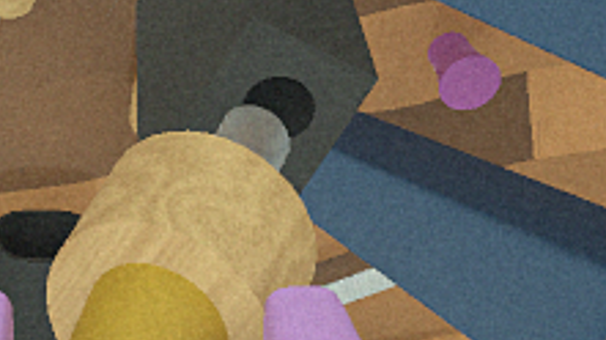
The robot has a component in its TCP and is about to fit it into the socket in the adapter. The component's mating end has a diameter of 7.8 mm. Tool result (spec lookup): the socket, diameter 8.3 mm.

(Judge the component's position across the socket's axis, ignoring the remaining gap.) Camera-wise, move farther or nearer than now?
Farther
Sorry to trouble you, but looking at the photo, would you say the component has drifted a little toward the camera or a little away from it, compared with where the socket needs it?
toward
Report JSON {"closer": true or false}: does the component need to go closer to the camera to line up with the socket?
{"closer": false}
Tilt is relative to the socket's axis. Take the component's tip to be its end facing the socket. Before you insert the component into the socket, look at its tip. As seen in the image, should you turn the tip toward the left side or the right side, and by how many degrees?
The left side, 21 degrees
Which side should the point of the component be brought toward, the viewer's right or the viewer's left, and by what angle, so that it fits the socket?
The viewer's left, 21°
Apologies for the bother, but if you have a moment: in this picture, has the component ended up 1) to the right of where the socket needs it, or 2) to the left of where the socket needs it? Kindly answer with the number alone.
2
